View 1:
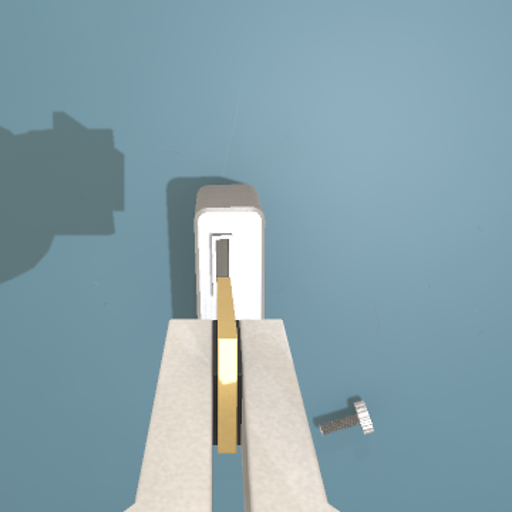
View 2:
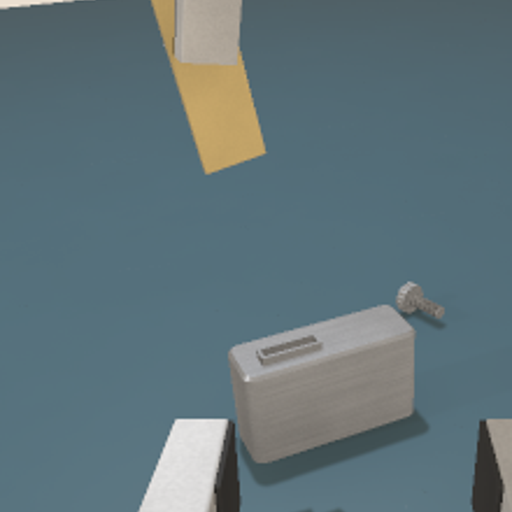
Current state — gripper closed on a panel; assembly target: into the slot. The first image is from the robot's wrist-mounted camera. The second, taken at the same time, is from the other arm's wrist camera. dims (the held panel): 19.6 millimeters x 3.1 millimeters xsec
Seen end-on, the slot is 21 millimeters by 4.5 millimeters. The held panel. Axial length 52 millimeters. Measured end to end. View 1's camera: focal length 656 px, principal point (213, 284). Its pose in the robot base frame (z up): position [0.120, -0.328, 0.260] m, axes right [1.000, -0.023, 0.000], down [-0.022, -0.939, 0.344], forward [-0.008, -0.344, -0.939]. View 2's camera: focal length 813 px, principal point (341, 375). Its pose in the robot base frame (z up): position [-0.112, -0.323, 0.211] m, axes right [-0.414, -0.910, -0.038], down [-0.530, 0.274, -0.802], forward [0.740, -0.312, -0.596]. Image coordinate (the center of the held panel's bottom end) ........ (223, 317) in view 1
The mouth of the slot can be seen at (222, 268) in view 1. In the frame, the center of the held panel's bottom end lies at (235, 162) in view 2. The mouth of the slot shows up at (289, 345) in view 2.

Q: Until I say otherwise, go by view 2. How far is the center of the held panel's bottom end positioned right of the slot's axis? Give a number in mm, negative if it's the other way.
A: -11

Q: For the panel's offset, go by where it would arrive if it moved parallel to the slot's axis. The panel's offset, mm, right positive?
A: -11 mm

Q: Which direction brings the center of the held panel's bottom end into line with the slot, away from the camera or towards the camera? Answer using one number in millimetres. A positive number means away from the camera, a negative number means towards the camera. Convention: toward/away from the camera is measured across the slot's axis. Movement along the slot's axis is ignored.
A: 4

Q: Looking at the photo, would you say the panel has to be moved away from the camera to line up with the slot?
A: Yes

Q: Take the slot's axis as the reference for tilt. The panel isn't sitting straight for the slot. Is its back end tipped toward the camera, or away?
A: Toward

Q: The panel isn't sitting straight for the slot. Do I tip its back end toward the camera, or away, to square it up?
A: Away

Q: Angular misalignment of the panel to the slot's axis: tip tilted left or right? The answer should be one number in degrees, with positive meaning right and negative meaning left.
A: 8

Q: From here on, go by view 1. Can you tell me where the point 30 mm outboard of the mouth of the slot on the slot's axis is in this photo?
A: (223, 299)

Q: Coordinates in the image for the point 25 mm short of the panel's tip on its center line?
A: (225, 348)

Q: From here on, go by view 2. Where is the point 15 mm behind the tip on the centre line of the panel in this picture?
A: (222, 115)

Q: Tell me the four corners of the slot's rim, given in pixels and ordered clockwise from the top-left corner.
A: (260, 350), (313, 335), (317, 341), (264, 356)

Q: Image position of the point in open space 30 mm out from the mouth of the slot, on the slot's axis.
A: (282, 273)

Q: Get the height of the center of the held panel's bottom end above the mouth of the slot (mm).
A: 72

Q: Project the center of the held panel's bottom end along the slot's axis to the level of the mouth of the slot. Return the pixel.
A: (258, 355)

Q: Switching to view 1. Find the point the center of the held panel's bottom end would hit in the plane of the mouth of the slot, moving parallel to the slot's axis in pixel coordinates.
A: (220, 234)
